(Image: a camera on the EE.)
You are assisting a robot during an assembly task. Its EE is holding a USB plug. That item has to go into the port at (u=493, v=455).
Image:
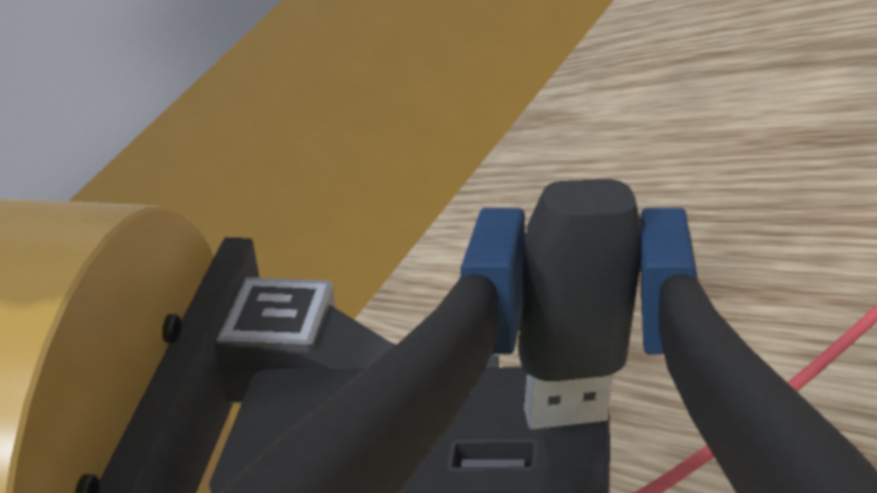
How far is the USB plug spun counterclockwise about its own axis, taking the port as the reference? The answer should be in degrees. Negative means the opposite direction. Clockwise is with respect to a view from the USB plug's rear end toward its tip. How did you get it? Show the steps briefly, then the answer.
Across its tip, its midline runs from x=526, y=419 to x=604, y=410
Matched to the port, that would run from x=526, y=411 to x=605, y=417
So it's rolled about 15° counterclockwise
Final answer: 15
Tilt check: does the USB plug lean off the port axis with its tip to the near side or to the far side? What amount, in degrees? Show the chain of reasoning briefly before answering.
If it were straight, the USB plug would be seen about 43° from end-on
It's seen about 44° from end-on
Its rear end leans 44 - 43 = 1° to the far side, so its tip points to the near side
Final answer: Near side, 1°
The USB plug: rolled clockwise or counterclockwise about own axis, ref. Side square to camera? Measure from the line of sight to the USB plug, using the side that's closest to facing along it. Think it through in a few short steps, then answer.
Across its tip, its midline runs from x=526, y=419 to x=604, y=410
Square to the camera, that would run from x=526, y=410 to x=605, y=418
So it's rolled about 16° counterclockwise
Final answer: Counterclockwise
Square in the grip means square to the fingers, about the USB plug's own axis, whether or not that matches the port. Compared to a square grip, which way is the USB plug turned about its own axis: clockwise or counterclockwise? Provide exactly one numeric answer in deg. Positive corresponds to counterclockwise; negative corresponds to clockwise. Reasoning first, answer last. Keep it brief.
Across its tip, its midline runs from x=526, y=419 to x=604, y=410
Square in the fingers, that would run from x=526, y=411 to x=605, y=417
So it's rolled about 14° counterclockwise
Final answer: 14
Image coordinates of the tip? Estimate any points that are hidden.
x=565, y=414
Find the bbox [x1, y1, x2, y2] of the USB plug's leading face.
[524, 399, 607, 430]
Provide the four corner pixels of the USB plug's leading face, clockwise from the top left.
x=524, y=408, x=600, y=399, x=607, y=421, x=529, y=430
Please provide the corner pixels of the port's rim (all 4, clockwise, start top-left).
x=455, y=443, x=534, y=442, x=531, y=467, x=451, y=467
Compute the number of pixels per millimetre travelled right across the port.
6.5
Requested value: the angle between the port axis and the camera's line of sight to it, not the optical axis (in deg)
41°
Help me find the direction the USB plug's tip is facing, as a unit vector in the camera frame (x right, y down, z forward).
[-0.10, 0.84, 0.53]
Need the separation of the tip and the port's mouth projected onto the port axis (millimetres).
7.5 mm
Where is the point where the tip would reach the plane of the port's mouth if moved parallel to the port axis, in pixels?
x=568, y=448
